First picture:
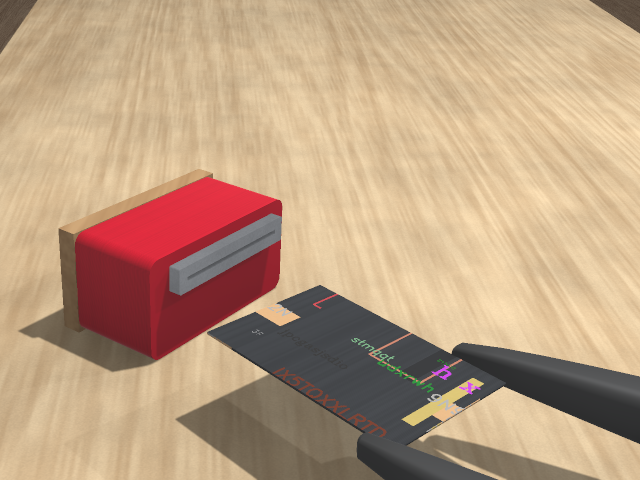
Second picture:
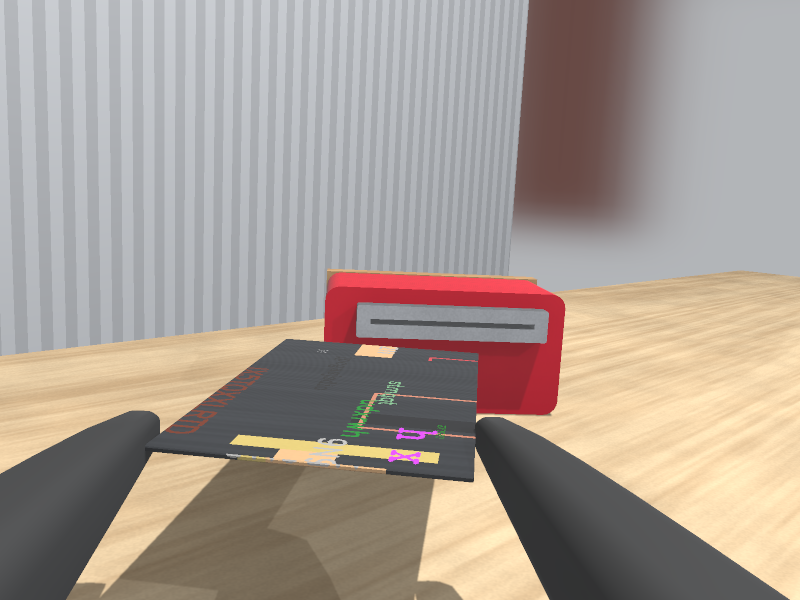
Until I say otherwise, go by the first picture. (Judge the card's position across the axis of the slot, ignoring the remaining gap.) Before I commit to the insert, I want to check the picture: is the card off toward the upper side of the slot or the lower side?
It's off toward the lower side in the picture.
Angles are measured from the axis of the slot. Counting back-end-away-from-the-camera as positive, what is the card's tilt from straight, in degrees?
-9 degrees
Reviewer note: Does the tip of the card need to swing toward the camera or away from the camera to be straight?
The tip needs to swing 9° toward the camera.
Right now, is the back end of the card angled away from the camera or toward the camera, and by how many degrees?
Toward the camera, 9 degrees
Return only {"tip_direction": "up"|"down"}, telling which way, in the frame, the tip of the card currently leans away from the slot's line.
{"tip_direction": "up"}
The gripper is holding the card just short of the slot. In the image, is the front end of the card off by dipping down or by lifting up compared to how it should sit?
up
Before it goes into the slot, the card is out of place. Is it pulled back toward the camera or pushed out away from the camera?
Pulled back
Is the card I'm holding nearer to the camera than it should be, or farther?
It's nearer than it should be.
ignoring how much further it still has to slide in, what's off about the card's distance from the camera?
it's too close
